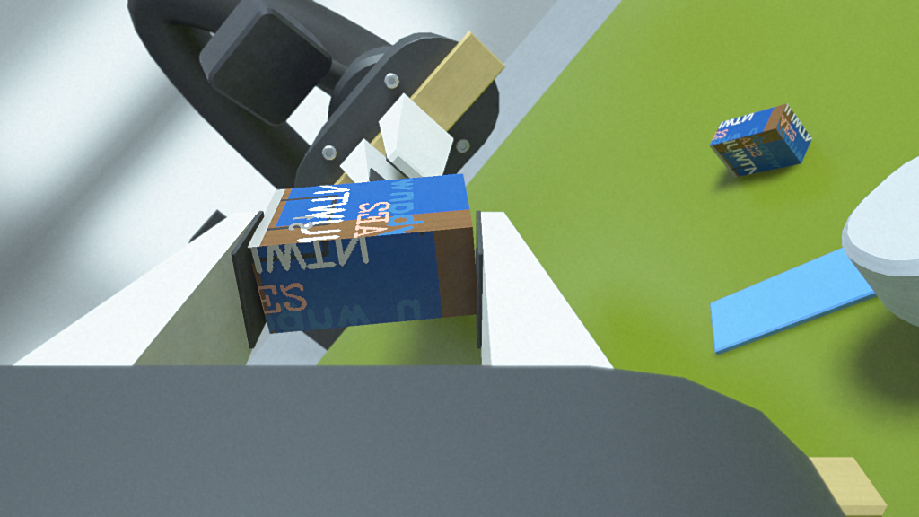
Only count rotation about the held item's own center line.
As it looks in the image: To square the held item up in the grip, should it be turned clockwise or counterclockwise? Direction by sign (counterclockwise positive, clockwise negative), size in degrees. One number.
-4
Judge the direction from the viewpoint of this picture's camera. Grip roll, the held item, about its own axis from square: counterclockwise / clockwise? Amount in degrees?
counterclockwise, 4 deg
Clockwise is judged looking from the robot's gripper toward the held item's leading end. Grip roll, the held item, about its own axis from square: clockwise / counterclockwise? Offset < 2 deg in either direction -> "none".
counterclockwise
